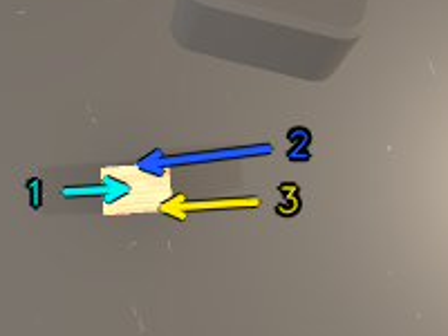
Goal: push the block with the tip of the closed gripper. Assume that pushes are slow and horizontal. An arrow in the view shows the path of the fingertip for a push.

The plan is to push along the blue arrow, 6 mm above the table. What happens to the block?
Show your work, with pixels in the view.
The push goes from (268, 148) to (141, 164).
In the view, it goes mostly left.
The center of mass is at (135, 188).
The push's line passes above the center of mass.
Pushing left, above the center of mass, turns it counterclockwise.
Answer: It slides, and turns counterclockwise by about 35° (seen from above).
